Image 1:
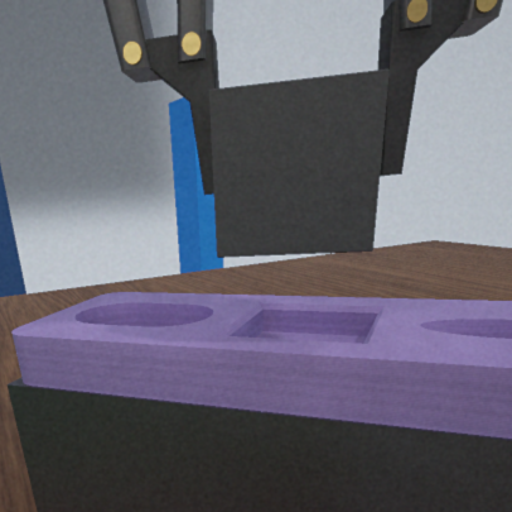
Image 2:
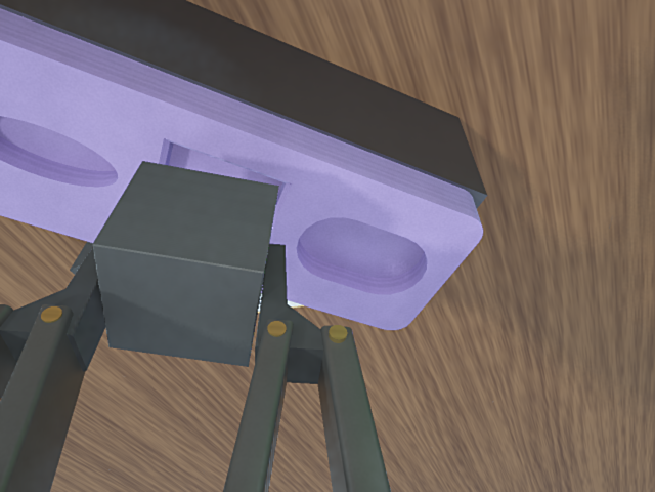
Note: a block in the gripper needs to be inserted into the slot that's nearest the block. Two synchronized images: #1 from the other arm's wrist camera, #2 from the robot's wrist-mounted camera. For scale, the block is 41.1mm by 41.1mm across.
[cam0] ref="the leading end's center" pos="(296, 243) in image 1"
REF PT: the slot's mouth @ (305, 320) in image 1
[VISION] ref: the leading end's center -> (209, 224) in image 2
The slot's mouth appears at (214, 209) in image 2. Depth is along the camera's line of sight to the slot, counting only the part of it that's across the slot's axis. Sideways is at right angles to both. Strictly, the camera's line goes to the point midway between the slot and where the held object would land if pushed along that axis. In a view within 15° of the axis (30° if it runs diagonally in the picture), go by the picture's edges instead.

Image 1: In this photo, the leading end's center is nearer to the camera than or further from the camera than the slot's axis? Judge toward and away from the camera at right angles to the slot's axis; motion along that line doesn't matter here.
nearer
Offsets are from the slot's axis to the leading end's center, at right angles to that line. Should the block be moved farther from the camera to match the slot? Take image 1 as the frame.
Yes
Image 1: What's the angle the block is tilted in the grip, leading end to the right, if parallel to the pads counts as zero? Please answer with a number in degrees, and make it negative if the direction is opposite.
-2
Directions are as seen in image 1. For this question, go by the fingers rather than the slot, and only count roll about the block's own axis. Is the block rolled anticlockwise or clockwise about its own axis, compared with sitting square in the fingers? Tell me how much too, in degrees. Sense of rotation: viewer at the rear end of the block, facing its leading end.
clockwise, 6°
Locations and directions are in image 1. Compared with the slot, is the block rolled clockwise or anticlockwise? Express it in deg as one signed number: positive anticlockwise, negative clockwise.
+11
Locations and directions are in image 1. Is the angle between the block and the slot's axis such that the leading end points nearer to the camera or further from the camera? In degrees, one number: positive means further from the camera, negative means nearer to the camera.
+1
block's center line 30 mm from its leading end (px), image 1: (298, 126)
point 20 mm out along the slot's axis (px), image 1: (307, 259)
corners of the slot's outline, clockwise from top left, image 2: (168, 144), (285, 186), (252, 263), (149, 231)
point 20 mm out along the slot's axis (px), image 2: (202, 243)
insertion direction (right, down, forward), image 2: [0.03, -0.67, 0.74]
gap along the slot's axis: 27 mm
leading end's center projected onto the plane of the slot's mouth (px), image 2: (225, 178)
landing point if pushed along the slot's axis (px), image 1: (293, 332)
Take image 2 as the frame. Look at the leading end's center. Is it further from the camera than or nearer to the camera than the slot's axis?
nearer
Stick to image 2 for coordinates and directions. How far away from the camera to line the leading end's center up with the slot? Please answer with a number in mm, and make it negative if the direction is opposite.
+16
